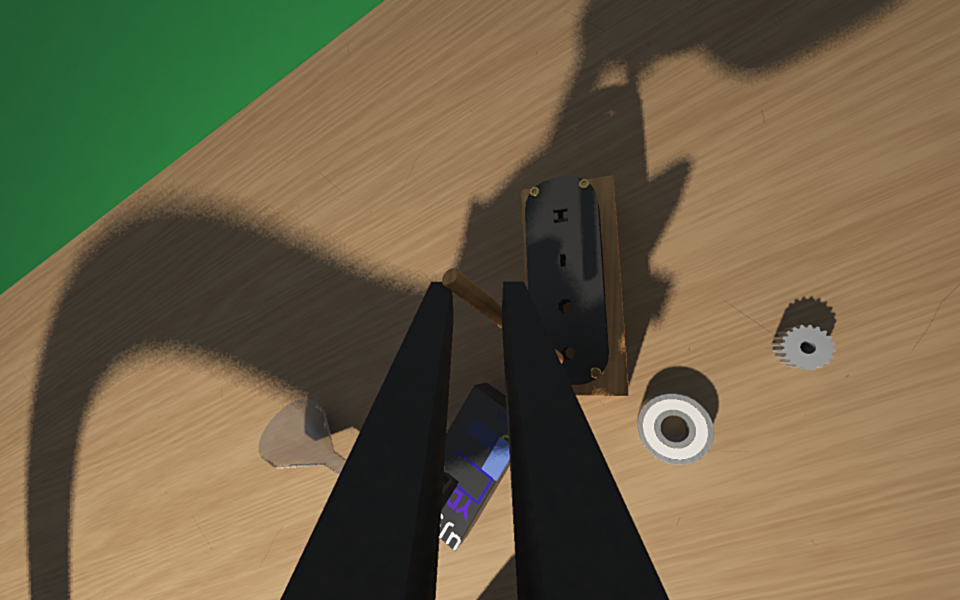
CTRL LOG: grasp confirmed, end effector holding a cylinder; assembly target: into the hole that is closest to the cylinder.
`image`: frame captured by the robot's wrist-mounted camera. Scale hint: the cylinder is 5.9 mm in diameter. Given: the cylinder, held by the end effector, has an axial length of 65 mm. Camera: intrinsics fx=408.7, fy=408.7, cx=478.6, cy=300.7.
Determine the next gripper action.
Tilt the cylinder's tail end 19° to the right and 23° toward the bottom of the picture, pivoting on its tip. Shift the cylinder 2.0 mm toward the top of the picture. Then push it straight in.
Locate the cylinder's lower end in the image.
[556, 360]
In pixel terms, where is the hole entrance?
[567, 353]
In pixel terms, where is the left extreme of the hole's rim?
[561, 353]
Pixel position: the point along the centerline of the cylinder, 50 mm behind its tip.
[479, 300]
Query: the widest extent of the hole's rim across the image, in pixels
14 px
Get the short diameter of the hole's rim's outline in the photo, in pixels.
14 px
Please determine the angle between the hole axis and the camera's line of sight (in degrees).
8°
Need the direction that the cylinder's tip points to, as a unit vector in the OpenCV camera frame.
[0.60, 0.46, 0.65]
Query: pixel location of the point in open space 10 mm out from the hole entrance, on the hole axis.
[564, 353]
